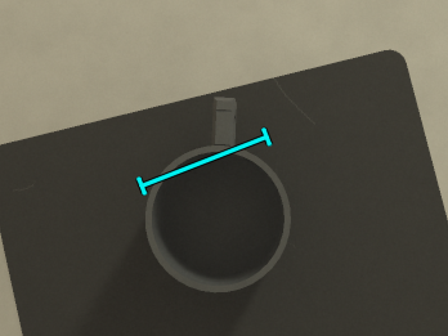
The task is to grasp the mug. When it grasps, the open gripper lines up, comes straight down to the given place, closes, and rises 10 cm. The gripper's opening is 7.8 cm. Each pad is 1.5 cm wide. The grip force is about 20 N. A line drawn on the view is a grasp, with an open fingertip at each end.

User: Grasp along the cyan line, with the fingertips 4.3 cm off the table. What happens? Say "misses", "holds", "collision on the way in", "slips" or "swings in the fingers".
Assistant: holds
